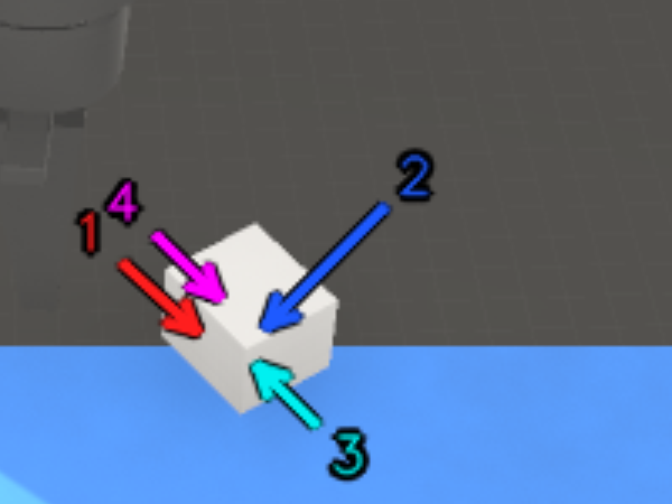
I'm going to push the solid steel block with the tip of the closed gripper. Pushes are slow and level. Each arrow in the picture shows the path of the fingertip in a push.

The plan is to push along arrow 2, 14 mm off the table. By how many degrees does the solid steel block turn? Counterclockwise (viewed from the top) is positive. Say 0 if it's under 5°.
-29
